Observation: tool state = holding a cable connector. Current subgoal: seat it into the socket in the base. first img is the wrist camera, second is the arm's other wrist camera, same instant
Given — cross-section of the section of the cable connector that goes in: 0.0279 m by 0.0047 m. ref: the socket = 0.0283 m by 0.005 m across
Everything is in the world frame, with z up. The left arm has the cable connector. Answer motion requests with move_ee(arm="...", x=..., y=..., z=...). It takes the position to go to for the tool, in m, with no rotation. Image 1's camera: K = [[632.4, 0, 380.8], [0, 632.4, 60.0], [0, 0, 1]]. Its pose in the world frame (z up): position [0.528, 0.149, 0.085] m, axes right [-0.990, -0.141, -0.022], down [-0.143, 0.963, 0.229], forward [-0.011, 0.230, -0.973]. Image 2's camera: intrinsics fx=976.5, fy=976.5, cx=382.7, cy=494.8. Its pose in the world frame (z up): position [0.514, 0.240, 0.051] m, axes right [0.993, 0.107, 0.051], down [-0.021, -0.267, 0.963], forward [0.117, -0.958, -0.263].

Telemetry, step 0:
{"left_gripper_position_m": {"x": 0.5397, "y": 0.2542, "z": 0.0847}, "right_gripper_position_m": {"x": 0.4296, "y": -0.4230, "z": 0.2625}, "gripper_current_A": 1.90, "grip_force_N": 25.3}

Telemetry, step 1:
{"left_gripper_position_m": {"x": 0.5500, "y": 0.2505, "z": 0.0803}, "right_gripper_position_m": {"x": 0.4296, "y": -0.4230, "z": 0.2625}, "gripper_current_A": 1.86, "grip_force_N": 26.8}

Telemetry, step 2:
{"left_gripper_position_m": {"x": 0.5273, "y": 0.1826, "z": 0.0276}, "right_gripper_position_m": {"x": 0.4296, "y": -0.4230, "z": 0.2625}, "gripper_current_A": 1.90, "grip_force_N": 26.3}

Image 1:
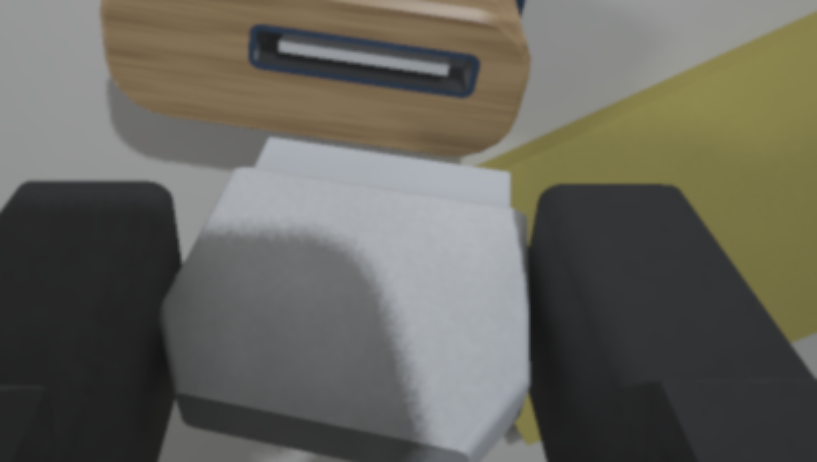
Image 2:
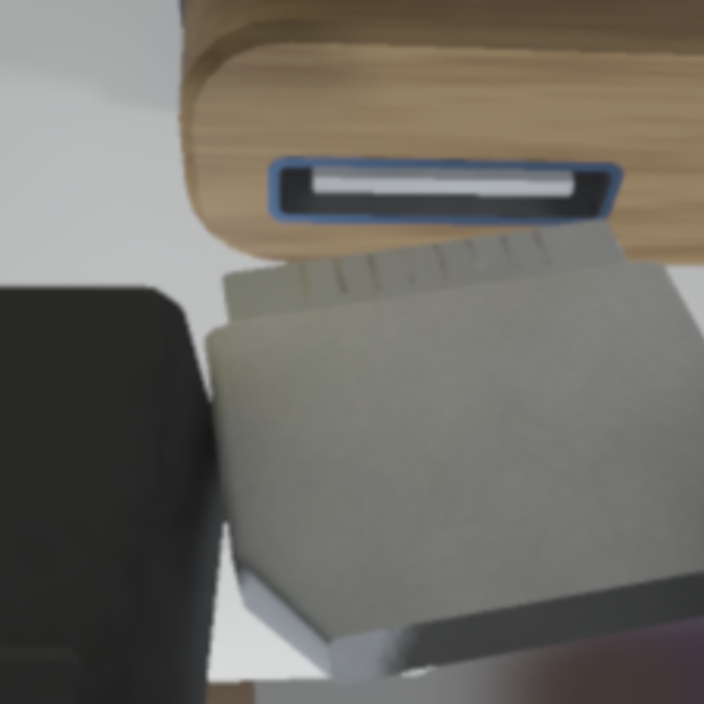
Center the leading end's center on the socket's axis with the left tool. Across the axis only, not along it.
move_ee(arm="left", x=0.5318, y=0.1778, z=0.0291)
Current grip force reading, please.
26.3 N
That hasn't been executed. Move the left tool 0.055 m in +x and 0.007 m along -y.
move_ee(arm="left", x=0.5823, y=0.1756, z=0.0276)
